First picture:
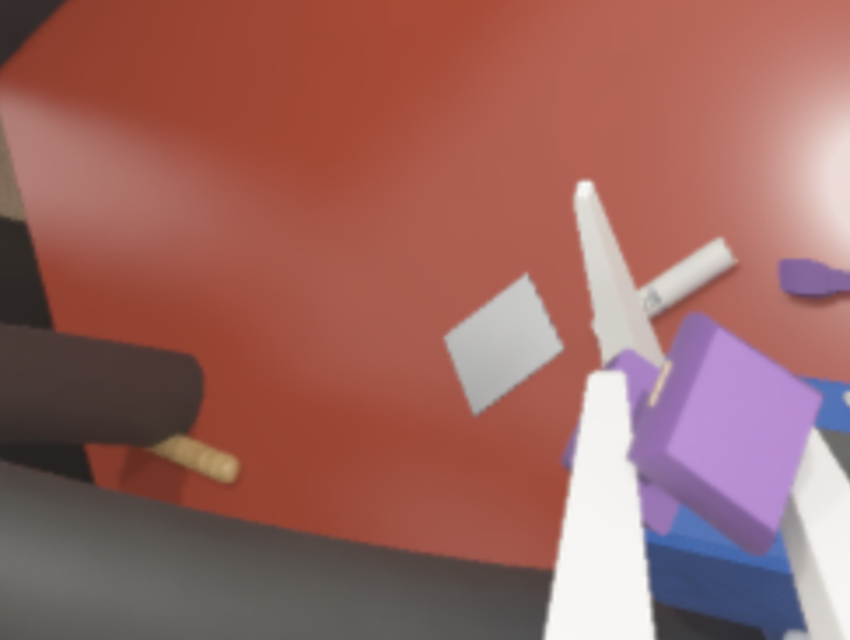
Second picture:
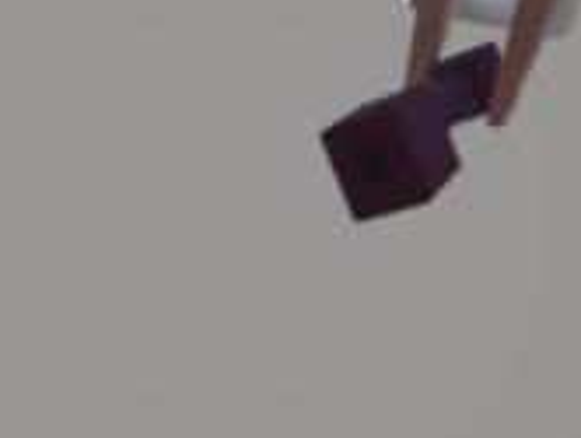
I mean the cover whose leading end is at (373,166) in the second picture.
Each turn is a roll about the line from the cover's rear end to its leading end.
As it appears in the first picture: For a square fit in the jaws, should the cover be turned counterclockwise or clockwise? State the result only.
counterclockwise
